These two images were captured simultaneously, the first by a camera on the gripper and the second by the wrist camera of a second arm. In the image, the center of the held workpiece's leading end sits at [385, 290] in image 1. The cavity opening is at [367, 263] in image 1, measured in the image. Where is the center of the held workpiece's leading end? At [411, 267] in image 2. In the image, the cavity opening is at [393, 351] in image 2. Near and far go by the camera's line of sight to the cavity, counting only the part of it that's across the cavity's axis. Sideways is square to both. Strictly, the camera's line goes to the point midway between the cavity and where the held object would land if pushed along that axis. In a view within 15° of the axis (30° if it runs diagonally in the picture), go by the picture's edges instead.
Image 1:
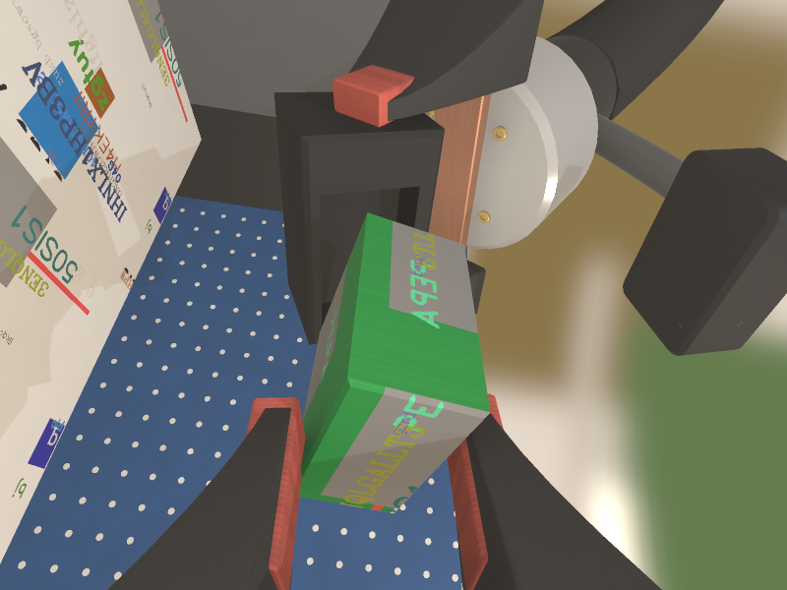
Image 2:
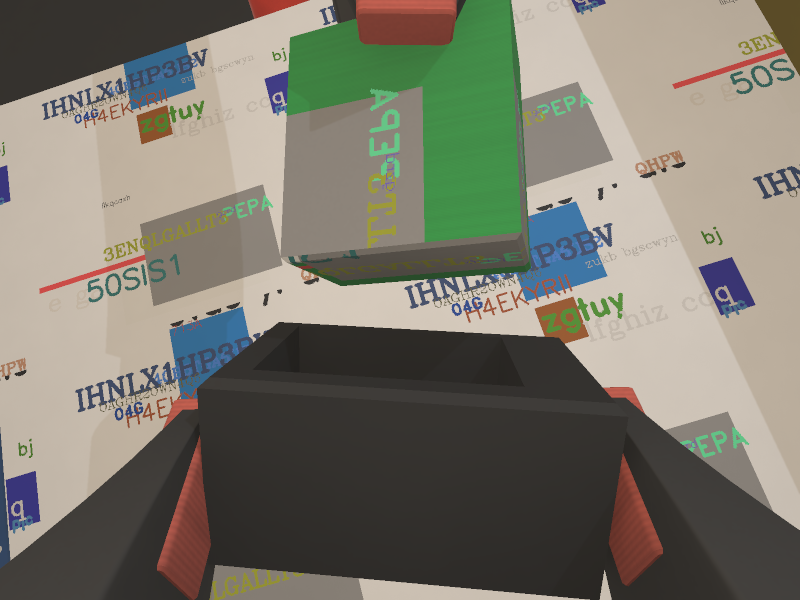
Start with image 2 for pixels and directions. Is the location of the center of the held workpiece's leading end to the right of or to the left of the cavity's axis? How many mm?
3.1 mm right
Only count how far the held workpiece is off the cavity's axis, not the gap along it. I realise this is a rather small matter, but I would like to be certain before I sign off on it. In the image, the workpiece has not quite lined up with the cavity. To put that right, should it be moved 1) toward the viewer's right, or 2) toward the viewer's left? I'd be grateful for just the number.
2
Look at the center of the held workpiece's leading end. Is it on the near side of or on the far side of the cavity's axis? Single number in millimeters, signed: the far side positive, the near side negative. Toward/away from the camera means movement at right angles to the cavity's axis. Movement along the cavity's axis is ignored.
0.8
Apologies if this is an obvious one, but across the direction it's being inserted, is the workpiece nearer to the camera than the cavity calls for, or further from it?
further
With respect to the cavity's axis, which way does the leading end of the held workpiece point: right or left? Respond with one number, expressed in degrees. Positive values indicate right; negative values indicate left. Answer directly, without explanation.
2.4
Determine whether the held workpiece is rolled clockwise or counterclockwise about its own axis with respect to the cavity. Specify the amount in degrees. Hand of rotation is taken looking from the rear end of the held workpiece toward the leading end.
15.0 degrees clockwise
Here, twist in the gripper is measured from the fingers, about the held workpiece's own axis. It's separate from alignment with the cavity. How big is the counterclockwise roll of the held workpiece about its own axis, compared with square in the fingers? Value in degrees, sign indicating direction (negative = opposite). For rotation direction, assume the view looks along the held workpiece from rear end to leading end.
-18.6
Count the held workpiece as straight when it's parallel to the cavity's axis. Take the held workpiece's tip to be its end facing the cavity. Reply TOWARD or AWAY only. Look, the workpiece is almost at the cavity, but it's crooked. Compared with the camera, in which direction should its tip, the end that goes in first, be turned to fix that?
AWAY
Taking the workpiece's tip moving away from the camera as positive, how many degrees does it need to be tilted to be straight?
22.8°
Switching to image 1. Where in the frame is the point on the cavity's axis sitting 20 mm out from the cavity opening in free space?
[391, 305]
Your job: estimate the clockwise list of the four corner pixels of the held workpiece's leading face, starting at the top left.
[369, 214], [459, 244], [397, 348], [323, 329]
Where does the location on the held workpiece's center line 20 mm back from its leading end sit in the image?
[382, 348]
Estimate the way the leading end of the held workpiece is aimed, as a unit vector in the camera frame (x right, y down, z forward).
[0.02, -0.68, 0.74]
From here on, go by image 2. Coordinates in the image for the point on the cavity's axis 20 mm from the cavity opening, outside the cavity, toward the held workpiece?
[396, 251]
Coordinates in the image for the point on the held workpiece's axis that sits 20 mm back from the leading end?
[411, 170]
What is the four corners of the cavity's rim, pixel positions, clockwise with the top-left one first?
[252, 369], [298, 326], [501, 337], [524, 386]
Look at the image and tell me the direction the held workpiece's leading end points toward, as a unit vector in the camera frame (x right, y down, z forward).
[0.00, 0.98, -0.18]
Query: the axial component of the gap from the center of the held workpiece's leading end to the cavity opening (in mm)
17.0
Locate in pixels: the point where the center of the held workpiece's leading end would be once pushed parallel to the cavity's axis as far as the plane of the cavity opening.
[408, 350]
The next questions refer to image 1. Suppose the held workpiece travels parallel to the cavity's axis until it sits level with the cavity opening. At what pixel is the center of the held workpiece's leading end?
[364, 255]
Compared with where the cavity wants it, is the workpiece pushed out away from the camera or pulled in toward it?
Pulled in
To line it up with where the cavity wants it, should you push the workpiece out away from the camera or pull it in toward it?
Push out
